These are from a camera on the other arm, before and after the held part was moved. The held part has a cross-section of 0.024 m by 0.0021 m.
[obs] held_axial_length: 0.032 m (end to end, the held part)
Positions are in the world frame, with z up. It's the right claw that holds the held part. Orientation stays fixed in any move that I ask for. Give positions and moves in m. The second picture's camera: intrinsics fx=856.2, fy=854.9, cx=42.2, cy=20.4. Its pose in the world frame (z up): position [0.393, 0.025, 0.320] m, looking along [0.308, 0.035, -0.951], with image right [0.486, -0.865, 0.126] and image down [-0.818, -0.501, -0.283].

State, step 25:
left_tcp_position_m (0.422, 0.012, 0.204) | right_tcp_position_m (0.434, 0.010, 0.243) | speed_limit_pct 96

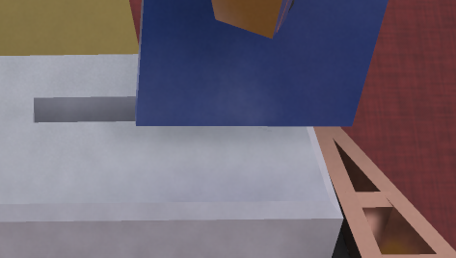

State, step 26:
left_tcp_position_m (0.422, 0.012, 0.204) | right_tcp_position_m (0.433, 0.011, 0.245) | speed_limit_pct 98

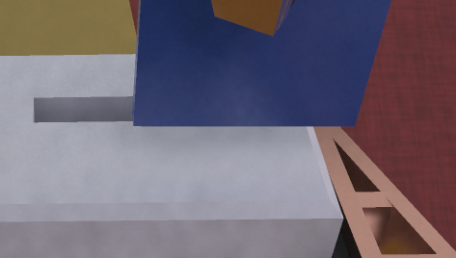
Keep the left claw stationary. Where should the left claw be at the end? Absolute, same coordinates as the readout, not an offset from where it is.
(0.422, 0.012, 0.204)
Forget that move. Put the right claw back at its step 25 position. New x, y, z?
(0.434, 0.010, 0.243)
